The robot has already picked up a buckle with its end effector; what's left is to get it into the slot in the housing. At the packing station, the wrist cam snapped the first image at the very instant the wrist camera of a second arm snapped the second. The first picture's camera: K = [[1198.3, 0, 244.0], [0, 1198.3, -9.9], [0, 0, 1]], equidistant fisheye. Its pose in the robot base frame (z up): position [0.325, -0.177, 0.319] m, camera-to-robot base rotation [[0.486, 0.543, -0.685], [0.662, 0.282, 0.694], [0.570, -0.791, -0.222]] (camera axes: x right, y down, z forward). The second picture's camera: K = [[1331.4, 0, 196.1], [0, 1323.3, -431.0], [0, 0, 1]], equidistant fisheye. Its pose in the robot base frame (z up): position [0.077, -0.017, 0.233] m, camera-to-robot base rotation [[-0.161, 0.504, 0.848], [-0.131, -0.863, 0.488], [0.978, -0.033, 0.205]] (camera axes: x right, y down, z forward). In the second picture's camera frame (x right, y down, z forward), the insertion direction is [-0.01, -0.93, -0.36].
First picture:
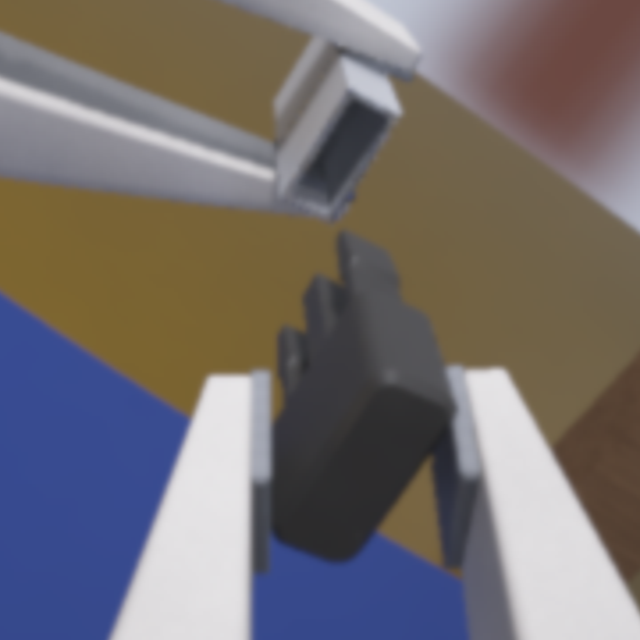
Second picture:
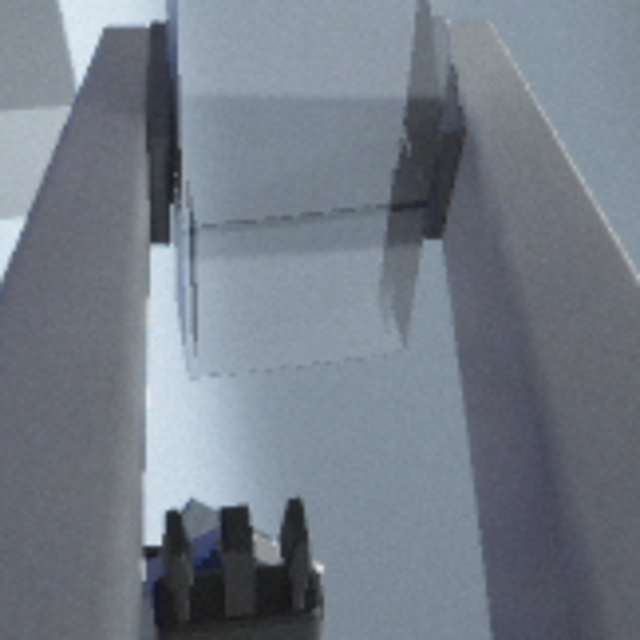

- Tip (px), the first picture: (332, 293)
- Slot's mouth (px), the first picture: (340, 157)
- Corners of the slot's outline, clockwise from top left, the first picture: (351, 96), (391, 118), (329, 216), (289, 196)
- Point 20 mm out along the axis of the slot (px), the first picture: (349, 203)
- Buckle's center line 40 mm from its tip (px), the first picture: (361, 463)
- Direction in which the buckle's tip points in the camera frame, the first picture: [0.00, -0.19, 0.98]
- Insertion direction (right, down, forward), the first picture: [0.01, -0.20, 0.98]
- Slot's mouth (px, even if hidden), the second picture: (289, 331)
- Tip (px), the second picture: (236, 526)
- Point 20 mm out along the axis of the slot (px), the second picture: (282, 428)
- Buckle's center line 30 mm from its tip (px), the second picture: (237, 614)
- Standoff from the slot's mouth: 42 mm
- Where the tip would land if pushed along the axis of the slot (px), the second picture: (240, 347)
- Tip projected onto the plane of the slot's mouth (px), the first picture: (317, 180)
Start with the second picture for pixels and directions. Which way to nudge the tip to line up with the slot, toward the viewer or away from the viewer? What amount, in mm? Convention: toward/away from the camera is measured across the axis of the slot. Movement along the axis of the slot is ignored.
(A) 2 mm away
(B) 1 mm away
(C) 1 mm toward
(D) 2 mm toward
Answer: A
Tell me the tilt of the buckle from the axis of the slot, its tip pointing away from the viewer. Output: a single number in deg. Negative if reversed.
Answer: 0
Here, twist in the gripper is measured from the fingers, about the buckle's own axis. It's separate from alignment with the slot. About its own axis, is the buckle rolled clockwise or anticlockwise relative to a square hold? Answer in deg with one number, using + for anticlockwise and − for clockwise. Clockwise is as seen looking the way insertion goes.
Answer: -29
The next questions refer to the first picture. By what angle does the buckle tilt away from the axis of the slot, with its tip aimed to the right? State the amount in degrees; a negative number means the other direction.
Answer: -1
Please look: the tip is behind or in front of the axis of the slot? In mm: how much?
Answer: Behind, 3 mm
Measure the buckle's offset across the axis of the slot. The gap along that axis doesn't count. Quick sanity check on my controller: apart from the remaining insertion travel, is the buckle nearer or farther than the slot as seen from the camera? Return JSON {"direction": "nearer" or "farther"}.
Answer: {"direction": "farther"}
